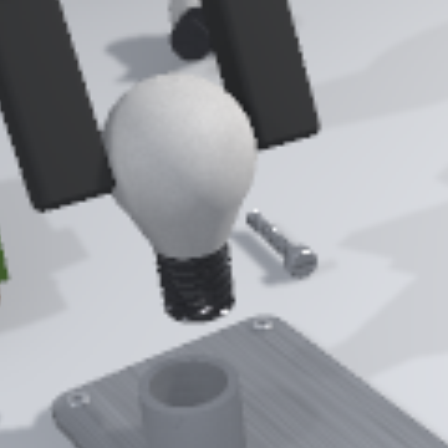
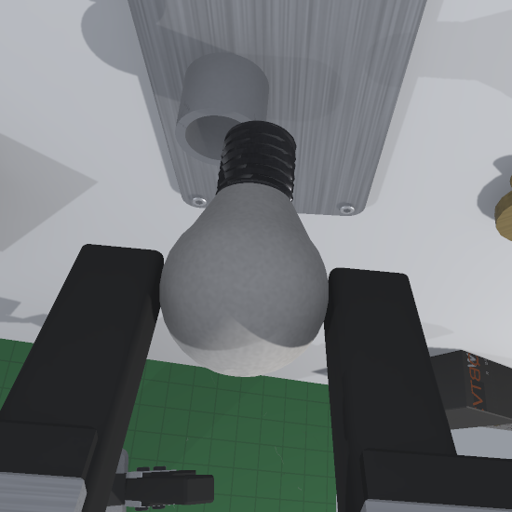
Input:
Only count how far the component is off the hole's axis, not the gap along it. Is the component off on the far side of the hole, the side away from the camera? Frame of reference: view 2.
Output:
No
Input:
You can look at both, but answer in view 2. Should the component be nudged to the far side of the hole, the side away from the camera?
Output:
Yes
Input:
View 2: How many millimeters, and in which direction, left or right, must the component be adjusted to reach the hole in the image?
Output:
8.1 mm, left
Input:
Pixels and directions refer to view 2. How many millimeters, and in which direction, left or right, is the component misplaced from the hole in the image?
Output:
8.1 mm, right
